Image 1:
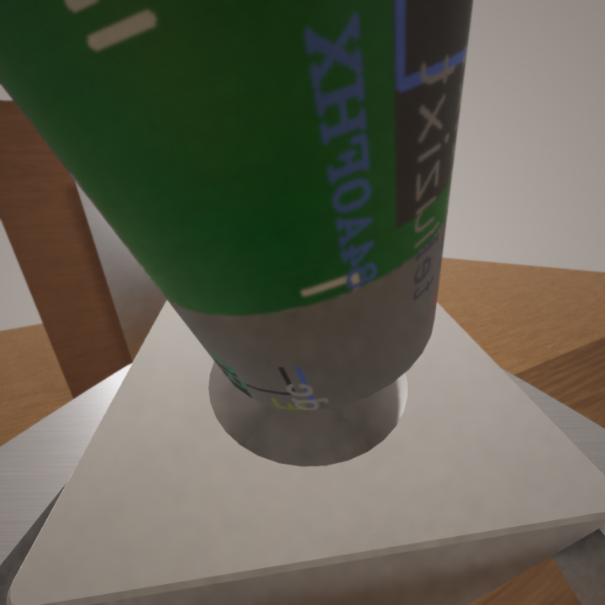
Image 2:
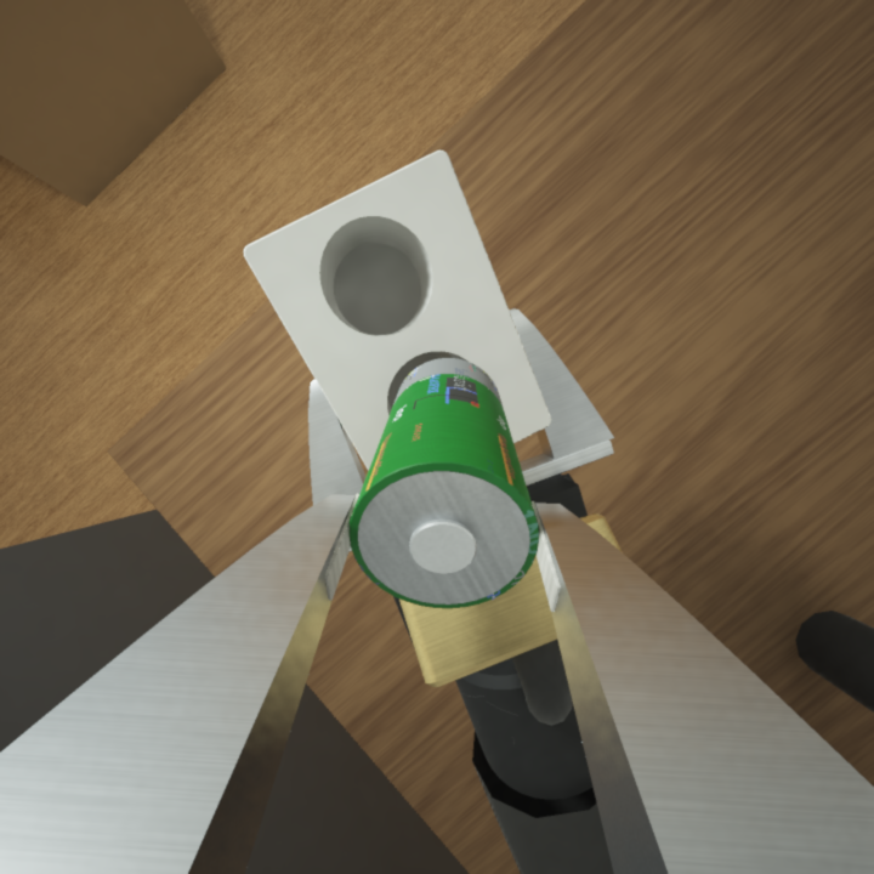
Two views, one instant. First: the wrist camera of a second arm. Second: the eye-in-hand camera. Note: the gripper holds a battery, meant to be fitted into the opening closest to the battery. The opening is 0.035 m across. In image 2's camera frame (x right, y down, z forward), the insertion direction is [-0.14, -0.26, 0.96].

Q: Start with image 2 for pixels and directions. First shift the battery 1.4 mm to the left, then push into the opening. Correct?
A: No. Tilt the battery's back end 10 degrees to the right and 12 degrees toward the top of the picture, pivoting on its tip. Then make that move, and push it straight in.
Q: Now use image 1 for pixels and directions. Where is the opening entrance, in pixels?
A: [307, 365]
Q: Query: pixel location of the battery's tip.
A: [317, 308]
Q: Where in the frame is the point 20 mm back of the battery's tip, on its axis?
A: [279, 176]
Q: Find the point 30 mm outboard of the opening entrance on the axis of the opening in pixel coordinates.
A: [308, 192]
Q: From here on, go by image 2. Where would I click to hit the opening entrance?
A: [437, 402]
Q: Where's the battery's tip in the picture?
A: [448, 409]
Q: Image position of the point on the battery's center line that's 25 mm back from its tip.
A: [446, 446]
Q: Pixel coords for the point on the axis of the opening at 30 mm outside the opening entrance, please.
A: [453, 422]
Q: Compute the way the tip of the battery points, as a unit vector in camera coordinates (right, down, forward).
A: [0.04, -0.45, 0.89]
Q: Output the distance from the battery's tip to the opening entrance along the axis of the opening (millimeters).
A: 12.9
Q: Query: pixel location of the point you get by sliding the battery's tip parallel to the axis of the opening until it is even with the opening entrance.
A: [442, 402]
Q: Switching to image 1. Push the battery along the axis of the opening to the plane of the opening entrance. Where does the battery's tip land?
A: [315, 366]
